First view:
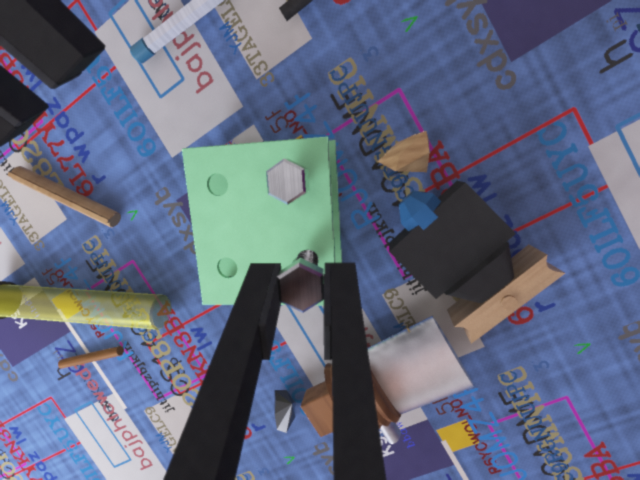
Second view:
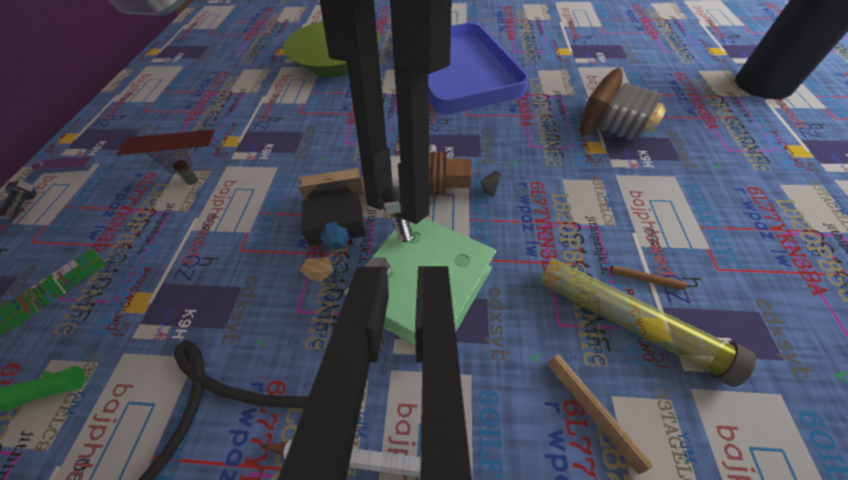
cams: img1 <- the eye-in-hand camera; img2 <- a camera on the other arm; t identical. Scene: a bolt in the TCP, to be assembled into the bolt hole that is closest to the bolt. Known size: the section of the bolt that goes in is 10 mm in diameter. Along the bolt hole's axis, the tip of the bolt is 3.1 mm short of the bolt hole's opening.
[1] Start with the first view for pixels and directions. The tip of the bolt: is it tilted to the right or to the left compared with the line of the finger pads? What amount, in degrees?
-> 0 degrees
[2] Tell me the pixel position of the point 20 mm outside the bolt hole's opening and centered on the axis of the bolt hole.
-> (291, 280)
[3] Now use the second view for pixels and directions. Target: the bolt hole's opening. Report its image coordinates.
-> (413, 237)
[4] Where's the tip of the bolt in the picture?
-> (405, 237)
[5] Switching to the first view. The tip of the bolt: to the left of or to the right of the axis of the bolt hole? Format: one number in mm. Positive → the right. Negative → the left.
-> 3
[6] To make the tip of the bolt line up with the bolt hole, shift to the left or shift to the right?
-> left
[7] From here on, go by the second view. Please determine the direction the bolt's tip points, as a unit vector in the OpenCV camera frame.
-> [0.17, 0.63, 0.76]
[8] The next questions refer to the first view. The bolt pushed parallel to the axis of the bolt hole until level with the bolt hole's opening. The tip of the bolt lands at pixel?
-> (309, 258)
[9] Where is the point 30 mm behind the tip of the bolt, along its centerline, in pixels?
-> (302, 281)
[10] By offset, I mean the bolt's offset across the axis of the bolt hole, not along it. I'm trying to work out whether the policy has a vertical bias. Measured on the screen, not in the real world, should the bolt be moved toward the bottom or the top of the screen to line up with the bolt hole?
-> Bottom
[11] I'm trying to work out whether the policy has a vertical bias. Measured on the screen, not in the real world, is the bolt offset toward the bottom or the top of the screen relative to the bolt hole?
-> Top
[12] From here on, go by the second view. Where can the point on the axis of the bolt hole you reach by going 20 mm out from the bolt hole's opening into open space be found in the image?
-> (411, 218)
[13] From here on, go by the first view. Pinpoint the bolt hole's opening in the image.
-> (302, 267)
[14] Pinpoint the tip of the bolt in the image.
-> (307, 260)
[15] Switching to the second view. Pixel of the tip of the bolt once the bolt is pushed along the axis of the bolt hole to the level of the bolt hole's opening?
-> (406, 239)
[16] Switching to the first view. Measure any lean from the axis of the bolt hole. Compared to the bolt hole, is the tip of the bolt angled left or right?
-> Left.
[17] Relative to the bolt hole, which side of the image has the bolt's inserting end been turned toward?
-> Left
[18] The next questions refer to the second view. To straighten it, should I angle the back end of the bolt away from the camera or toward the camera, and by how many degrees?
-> Toward the camera, 5 degrees
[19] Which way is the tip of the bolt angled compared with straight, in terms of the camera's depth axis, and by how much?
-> Toward the camera, 5°
